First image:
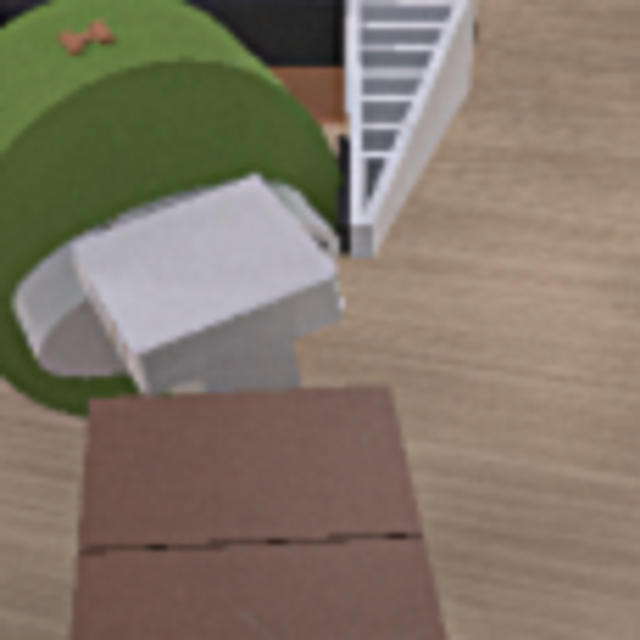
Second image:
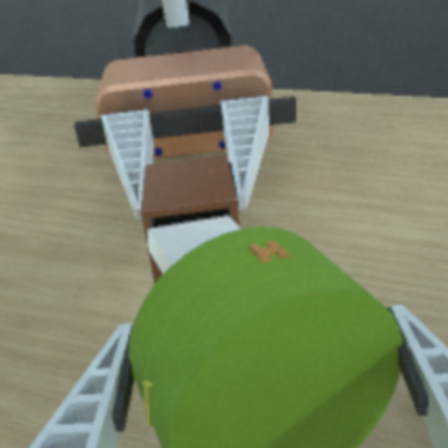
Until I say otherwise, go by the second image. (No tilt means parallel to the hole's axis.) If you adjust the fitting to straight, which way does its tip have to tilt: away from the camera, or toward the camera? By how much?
Toward the camera, 2 degrees
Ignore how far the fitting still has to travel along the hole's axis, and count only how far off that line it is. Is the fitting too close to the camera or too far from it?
Too close
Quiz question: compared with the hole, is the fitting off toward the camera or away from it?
Toward it
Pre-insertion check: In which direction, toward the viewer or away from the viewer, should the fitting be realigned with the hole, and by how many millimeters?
Away from the viewer, 5 mm
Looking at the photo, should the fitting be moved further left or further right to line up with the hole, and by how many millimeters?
Further right, 3 mm
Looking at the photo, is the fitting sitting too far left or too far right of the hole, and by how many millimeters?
Too far left, 3 mm
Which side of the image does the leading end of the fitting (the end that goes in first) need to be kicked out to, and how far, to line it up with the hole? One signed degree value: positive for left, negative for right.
-19°
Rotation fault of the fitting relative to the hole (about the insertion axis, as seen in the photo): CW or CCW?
CW
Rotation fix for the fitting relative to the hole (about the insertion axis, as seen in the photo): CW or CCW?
CCW
